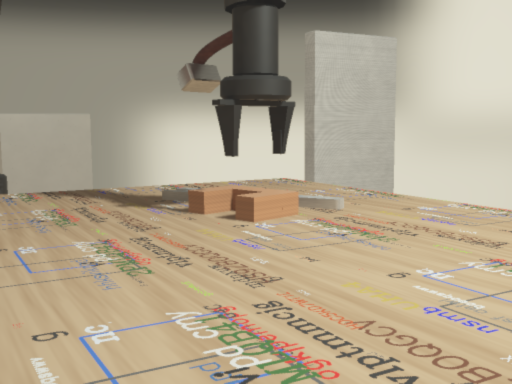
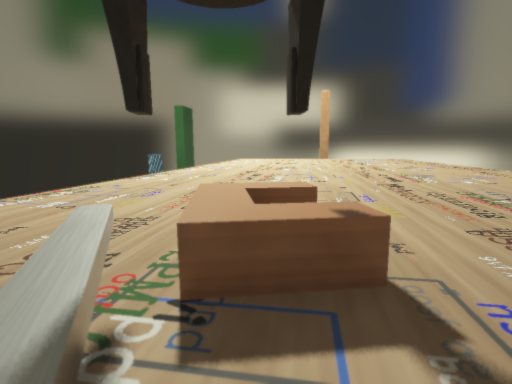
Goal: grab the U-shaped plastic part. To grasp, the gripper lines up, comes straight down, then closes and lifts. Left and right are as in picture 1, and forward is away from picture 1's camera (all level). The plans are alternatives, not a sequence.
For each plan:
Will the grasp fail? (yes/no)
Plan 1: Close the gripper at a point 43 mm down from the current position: no
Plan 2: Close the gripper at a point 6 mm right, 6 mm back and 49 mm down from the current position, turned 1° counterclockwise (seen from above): no
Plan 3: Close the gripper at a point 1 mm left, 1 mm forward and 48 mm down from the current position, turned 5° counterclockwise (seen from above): no
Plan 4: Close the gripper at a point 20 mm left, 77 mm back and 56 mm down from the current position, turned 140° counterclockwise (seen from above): yes
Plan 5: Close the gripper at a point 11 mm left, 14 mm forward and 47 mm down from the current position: yes
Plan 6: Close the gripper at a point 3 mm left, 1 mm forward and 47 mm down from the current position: no
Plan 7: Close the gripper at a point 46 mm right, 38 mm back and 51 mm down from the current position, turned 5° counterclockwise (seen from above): yes
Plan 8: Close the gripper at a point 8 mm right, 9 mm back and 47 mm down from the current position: no
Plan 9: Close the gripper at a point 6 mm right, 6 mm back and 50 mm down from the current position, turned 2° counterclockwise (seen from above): no
